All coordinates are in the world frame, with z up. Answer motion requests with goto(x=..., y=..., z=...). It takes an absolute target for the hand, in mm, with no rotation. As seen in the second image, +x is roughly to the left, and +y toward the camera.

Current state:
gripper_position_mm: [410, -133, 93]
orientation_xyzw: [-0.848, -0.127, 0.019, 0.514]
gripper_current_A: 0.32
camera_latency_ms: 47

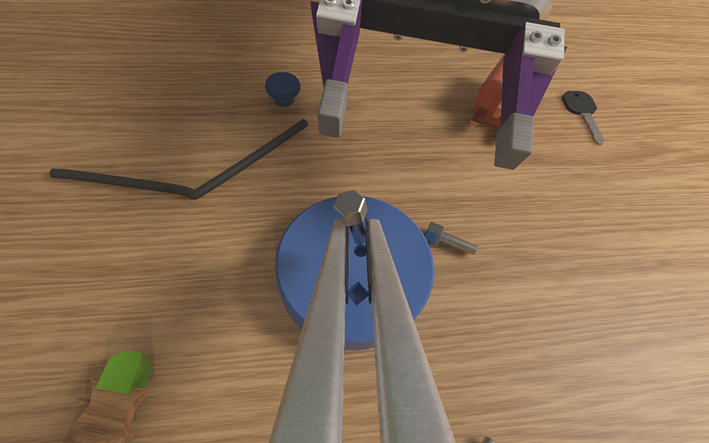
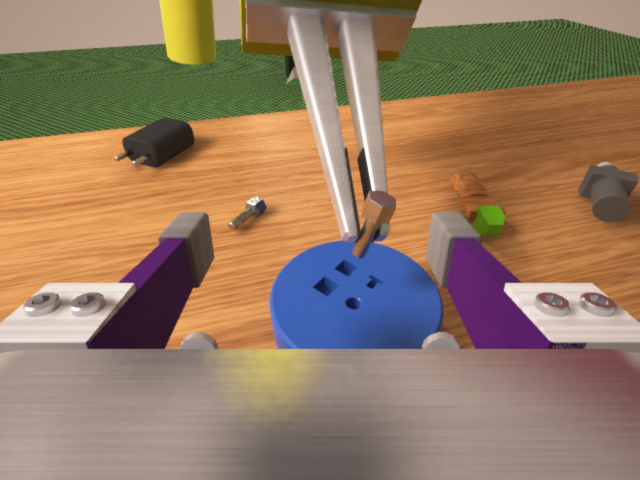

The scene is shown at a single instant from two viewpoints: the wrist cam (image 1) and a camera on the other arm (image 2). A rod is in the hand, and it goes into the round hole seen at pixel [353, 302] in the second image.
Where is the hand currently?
[410, -133, 93]
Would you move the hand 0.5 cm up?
goto(x=410, y=-133, z=98)
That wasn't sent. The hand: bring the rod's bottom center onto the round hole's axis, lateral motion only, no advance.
goto(x=411, y=-126, z=93)
